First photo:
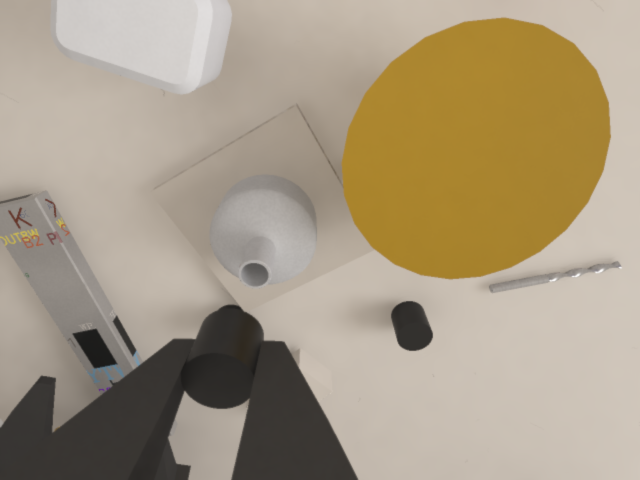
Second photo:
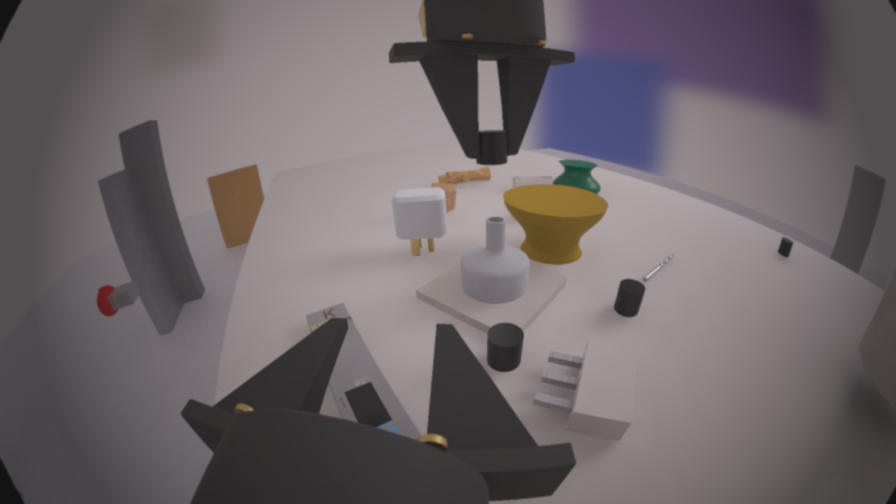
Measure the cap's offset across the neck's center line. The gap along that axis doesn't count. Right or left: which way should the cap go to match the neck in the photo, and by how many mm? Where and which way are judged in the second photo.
Right, 2.0 mm
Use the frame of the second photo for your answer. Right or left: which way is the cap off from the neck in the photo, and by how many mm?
Left, 2.0 mm
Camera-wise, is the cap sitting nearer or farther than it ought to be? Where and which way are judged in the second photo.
farther
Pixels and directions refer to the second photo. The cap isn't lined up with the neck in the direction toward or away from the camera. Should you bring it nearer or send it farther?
Nearer
